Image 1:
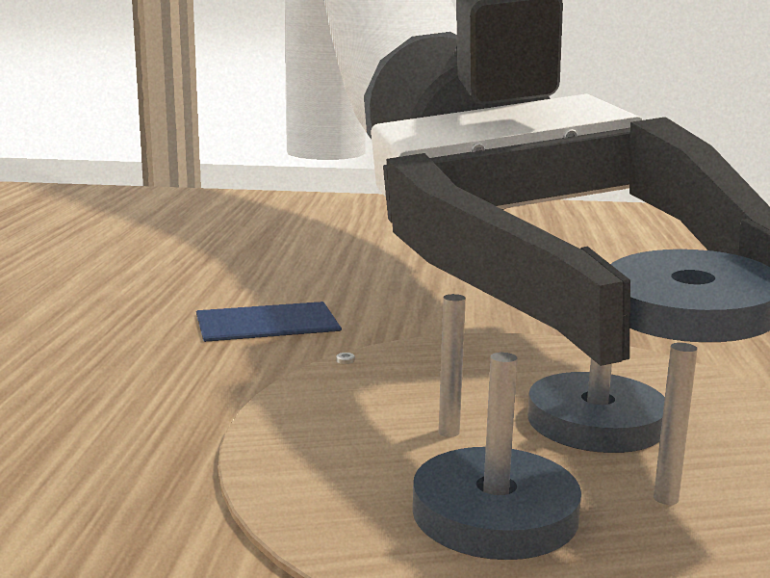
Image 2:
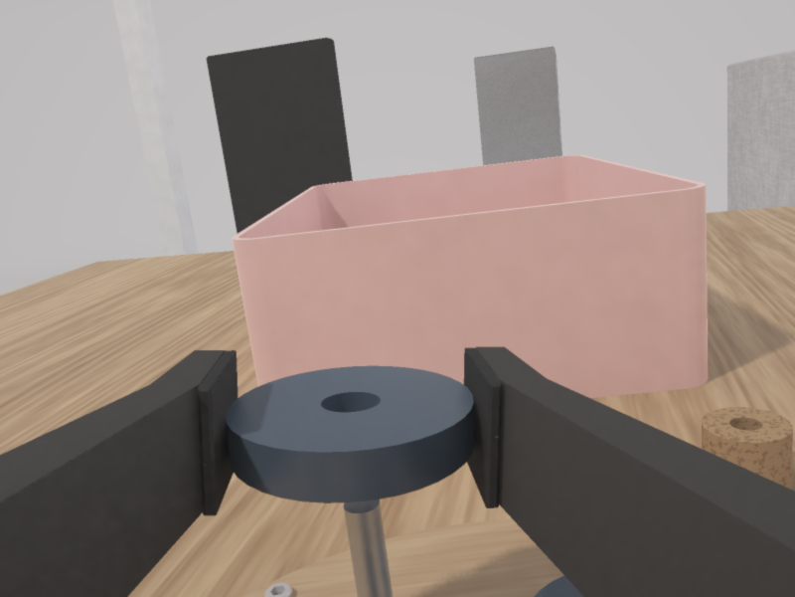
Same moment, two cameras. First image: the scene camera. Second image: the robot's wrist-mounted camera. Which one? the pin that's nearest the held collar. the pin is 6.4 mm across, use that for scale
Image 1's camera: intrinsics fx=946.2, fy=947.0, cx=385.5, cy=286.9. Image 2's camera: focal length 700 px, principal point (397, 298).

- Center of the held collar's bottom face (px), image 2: (353, 445)
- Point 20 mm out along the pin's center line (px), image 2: (346, 397)
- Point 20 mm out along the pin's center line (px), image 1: (693, 269)
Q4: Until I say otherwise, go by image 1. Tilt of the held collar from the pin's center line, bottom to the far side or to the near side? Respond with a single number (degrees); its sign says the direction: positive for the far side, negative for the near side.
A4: 5
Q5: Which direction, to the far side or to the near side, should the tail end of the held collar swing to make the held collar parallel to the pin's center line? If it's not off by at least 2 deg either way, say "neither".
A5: Far side
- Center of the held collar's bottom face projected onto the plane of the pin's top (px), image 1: (685, 348)
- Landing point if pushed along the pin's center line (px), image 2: (361, 500)
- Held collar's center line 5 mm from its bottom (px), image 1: (692, 288)
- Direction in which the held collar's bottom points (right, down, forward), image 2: [0.05, 0.98, 0.20]
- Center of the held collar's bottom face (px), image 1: (690, 307)
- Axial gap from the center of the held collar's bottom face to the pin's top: 10.7 mm
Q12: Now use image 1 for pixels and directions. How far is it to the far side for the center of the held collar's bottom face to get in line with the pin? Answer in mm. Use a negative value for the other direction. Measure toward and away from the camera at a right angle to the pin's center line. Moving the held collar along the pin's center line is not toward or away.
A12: 0.8
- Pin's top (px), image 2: (361, 503)
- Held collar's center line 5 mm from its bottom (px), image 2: (351, 418)
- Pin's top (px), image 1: (684, 347)
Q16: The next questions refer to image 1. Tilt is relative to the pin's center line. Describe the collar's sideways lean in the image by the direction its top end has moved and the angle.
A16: Left, 2°
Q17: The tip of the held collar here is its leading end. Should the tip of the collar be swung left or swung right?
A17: It should be swung left.
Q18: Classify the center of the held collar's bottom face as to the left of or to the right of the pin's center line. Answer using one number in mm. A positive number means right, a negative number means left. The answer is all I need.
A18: 0.5
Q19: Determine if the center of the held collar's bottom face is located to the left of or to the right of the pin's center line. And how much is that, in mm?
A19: 0.5 mm right
